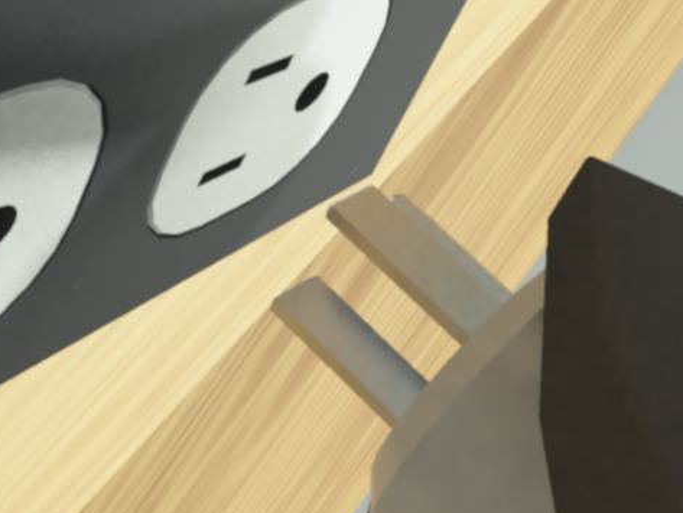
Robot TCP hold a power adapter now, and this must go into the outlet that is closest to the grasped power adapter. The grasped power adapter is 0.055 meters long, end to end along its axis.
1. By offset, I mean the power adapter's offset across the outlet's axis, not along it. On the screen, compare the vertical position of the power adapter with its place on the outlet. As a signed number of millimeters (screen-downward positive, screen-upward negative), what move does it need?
-5 mm
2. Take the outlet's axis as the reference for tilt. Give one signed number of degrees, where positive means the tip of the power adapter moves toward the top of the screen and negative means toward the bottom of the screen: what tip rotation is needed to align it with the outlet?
-4
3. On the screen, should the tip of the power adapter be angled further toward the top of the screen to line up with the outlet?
No
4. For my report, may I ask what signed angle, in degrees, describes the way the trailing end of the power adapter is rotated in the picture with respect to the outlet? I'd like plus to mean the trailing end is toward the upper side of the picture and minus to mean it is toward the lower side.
-4°
